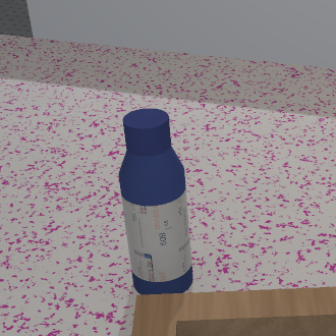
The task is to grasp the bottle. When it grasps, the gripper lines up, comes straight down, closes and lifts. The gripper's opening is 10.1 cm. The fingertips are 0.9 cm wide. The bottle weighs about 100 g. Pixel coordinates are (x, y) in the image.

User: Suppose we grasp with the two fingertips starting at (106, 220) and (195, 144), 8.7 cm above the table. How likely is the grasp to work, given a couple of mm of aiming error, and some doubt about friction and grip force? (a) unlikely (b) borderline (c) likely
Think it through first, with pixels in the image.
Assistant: Way in: clear.
The fingers overlap it by 3.8 cm from their tips.
Width at the pads: 4.0 cm
Once gripped, the pads press on it about 15° from head-on.
Weight: about 100 g
Center of mass: (156, 214), 0.7 cm horizontally from the middle of where it's gripped
The pads can hold that.
Answer: c
